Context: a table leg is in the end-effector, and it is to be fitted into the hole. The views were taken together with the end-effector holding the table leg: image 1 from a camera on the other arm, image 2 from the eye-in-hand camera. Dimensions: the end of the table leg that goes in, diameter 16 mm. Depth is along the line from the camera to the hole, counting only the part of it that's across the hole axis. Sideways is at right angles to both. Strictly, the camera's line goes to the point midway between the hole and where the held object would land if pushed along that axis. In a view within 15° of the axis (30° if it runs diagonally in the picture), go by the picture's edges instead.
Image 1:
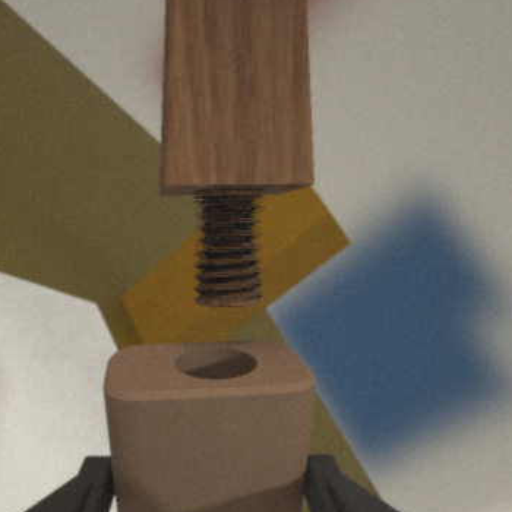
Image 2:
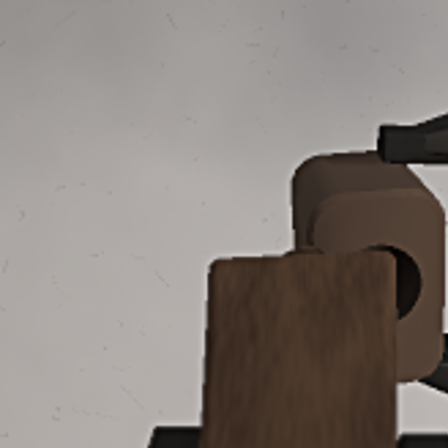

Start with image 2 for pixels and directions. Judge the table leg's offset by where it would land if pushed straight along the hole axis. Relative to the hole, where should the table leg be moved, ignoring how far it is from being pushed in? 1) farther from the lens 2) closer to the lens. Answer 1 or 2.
1
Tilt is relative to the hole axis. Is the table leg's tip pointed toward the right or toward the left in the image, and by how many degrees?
Toward the right, 6°
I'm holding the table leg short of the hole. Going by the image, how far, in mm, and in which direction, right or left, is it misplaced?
12 mm, left
